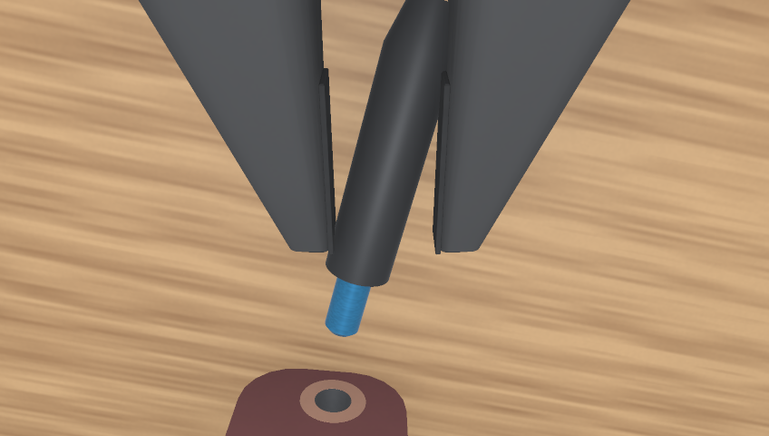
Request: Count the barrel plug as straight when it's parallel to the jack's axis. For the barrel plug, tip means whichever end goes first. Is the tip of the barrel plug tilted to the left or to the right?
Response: The tip is tilted to the left.
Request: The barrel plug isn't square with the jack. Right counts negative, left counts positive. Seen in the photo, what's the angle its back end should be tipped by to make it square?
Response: 10°
